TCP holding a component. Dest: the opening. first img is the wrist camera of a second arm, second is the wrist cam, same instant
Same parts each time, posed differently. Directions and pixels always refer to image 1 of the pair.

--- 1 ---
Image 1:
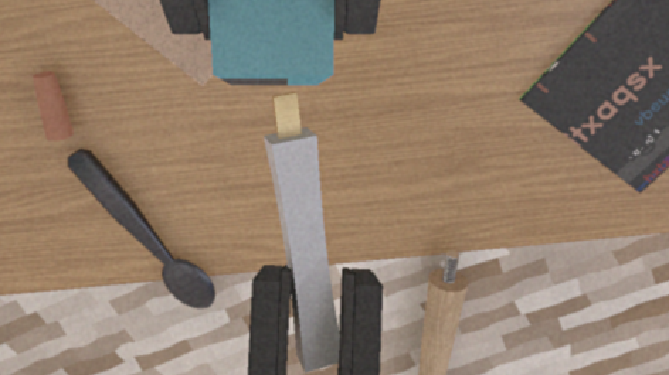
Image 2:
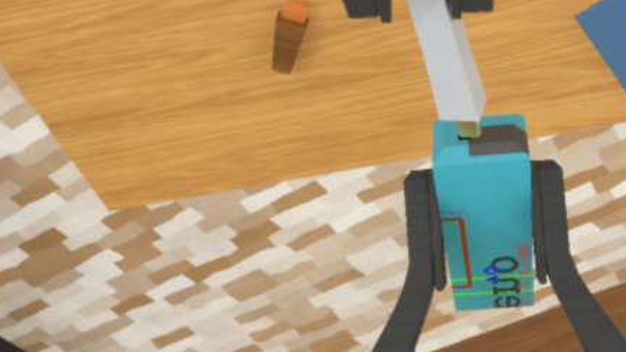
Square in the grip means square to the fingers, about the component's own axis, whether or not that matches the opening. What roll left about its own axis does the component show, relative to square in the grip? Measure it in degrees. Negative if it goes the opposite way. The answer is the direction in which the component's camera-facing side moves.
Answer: -16.7
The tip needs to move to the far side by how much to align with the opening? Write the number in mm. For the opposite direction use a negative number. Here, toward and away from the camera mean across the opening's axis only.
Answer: 1.5
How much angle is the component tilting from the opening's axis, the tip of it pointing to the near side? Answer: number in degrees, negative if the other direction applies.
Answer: -3.6
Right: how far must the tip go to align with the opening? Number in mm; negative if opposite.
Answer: 0.3
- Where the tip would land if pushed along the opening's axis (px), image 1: [283, 84]

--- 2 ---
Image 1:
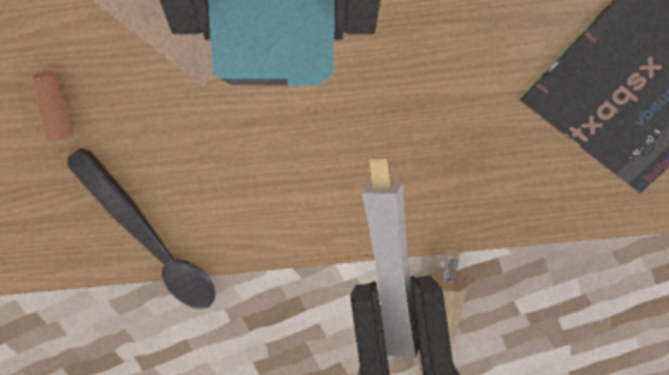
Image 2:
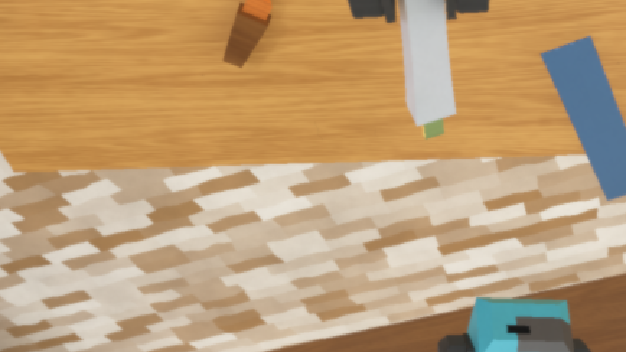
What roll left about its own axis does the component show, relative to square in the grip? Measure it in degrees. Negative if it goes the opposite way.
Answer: 20.3
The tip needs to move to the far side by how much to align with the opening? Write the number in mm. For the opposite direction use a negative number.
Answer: -27.0
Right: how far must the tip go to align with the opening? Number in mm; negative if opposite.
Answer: -16.8
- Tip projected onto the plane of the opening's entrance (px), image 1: [383, 44]

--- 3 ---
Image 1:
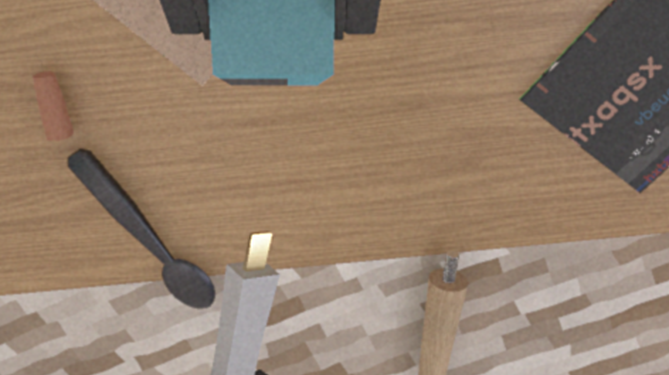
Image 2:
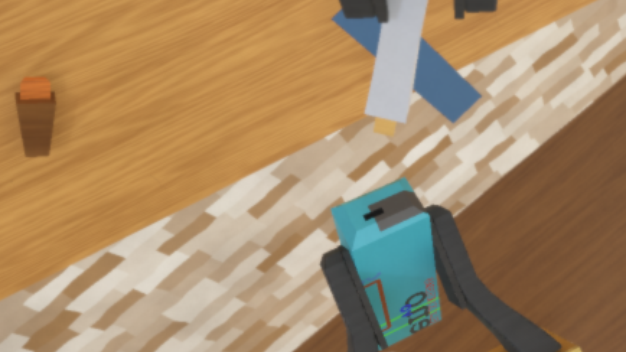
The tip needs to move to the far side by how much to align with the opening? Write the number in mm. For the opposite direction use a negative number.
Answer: 2.1
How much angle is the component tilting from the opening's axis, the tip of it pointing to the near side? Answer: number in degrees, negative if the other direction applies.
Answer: -5.7
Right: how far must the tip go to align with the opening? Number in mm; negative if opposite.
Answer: 4.7
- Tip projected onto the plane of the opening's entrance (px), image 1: [256, 85]

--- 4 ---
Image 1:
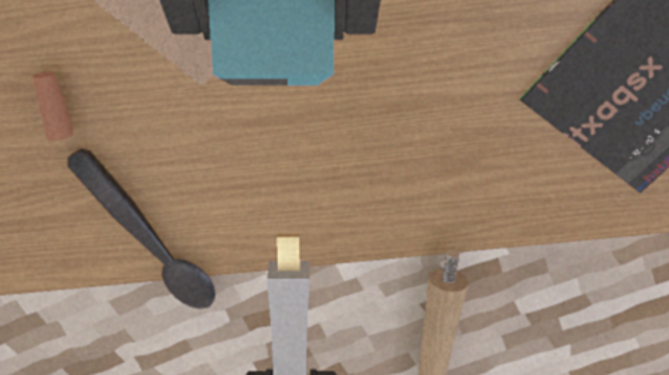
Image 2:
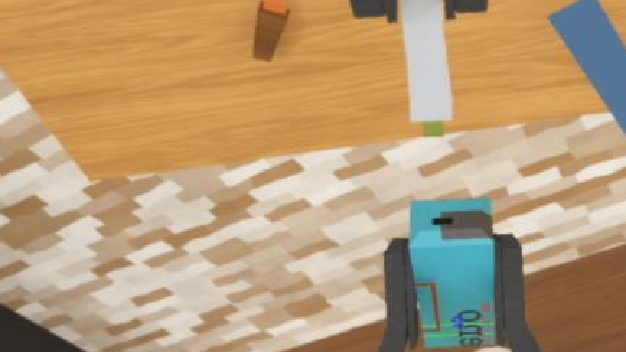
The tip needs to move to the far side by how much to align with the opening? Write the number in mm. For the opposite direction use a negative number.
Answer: 0.0
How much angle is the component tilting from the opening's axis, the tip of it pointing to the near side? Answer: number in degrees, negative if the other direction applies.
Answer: 0.0
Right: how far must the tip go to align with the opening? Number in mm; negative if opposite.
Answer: 0.0
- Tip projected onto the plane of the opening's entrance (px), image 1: [286, 81]

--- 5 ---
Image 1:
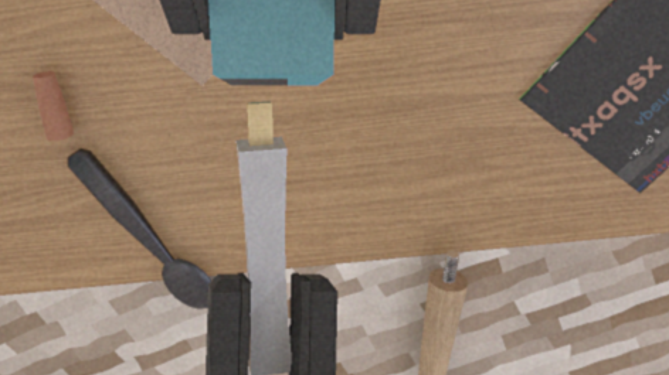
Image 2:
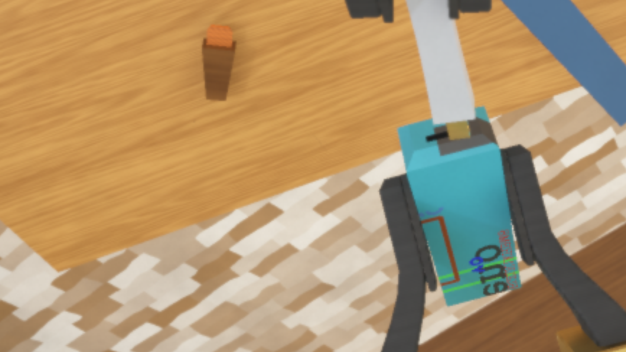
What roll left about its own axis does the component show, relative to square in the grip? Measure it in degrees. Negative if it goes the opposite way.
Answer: 0.0
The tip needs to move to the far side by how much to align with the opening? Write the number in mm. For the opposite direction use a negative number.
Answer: 3.6
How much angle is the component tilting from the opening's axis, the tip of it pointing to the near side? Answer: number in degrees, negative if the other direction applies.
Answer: -1.2
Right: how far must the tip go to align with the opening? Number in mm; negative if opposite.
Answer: 4.2
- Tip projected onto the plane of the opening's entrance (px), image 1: [258, 88]
